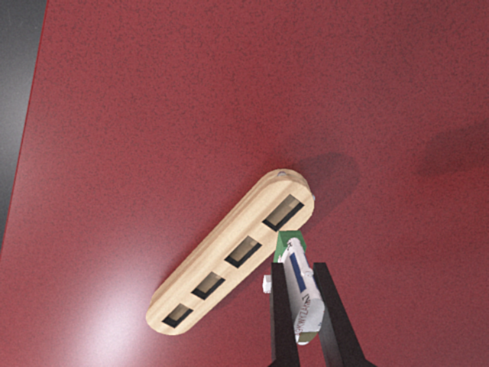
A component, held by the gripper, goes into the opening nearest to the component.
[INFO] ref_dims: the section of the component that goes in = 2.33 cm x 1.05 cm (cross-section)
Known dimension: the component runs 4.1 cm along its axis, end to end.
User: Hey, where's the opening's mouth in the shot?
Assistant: (282,213)
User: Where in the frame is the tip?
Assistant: (285,247)
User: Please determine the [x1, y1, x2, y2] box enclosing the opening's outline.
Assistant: [262, 194, 304, 231]
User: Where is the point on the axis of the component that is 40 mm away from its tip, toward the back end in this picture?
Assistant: (307,320)
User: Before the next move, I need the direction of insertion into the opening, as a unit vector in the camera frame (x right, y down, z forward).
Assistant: [0.00, -0.45, 0.89]
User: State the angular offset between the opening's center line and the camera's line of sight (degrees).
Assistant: 33 degrees
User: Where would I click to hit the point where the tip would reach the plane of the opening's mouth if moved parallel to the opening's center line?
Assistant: (279,216)
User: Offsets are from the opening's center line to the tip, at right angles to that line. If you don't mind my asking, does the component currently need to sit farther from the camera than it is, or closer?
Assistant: closer
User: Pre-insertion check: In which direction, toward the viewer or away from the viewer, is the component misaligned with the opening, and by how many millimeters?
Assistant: Away from the viewer, 1.6 mm
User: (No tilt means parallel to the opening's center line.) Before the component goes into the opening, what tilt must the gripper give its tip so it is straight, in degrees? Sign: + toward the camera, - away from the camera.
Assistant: -5°
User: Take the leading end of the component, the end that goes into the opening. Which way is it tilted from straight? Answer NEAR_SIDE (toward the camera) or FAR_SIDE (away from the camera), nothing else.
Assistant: NEAR_SIDE
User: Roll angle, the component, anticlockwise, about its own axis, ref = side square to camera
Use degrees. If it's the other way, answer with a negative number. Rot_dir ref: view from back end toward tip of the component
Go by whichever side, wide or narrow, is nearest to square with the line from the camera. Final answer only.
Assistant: -21
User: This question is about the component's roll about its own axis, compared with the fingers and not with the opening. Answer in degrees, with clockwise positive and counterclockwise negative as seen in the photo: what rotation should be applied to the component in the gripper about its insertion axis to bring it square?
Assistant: -4°
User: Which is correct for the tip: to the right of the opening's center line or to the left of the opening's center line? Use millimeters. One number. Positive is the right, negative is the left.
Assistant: -2.1
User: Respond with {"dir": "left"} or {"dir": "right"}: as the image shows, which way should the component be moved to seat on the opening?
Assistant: {"dir": "right"}
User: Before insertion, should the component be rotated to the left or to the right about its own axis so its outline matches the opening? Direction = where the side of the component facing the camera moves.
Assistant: Right
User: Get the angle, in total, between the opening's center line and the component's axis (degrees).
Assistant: 7 degrees
